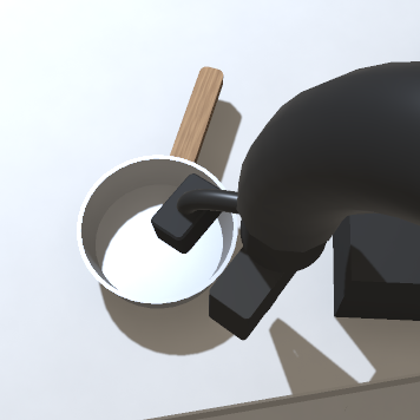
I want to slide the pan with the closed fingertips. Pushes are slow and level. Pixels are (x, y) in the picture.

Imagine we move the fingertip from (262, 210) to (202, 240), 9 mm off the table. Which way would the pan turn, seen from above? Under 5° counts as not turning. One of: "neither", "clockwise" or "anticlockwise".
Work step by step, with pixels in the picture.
In the picture, it goes mostly left.
The center of mass is at (161, 229).
The push's line passes below the center of mass.
Pushing left, below the center of mass, turns it clockwise.
Answer: clockwise
